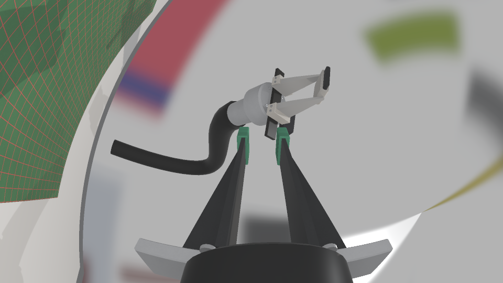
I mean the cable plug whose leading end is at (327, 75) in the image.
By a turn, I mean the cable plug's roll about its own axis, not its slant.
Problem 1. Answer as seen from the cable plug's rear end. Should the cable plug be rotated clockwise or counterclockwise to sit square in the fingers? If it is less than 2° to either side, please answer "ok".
Clockwise
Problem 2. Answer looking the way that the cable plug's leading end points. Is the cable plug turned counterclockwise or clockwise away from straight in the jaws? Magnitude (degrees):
Counterclockwise, 5°
